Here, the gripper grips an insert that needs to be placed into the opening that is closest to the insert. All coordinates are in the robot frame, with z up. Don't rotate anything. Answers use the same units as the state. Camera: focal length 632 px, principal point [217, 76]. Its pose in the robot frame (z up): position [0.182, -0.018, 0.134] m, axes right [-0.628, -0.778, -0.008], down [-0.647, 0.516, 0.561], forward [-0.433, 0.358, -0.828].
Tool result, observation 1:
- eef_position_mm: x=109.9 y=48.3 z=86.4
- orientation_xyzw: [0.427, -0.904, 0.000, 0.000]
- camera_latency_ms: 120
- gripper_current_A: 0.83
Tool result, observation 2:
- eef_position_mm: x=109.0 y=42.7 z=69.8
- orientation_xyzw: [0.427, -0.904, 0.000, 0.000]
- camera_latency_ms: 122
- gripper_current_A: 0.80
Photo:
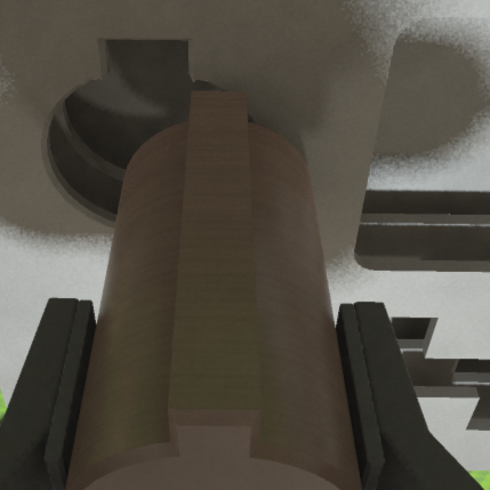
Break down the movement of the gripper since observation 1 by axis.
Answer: x=-0.9 y=-5.6 z=-16.6

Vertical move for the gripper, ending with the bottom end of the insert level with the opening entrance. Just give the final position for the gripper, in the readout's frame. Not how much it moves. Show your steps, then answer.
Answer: Now at x=109.0 y=42.7 z=69.8
Move by x=0.0 y=0.0 z=-3.1
x: 109.0 + 0.0 = 109.0
y: 42.7 + 0.0 = 42.7
z: 69.8 - 3.1 = 66.7
=> x=109.0 y=42.7 z=66.7
